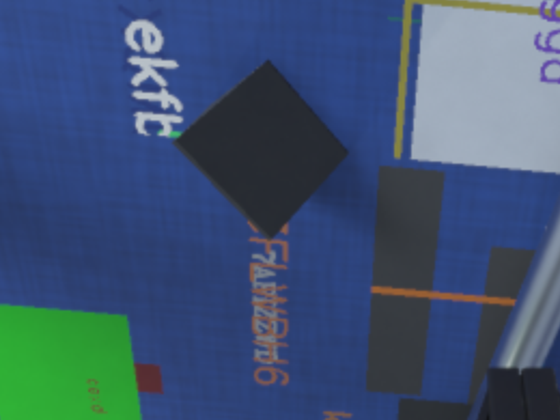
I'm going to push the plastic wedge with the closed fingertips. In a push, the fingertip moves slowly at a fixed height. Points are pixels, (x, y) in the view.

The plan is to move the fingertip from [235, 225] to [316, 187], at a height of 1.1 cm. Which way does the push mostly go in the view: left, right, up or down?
right

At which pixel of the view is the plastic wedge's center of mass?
[264, 147]

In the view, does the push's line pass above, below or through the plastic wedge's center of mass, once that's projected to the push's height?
Below it

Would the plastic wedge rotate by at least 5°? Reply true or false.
true
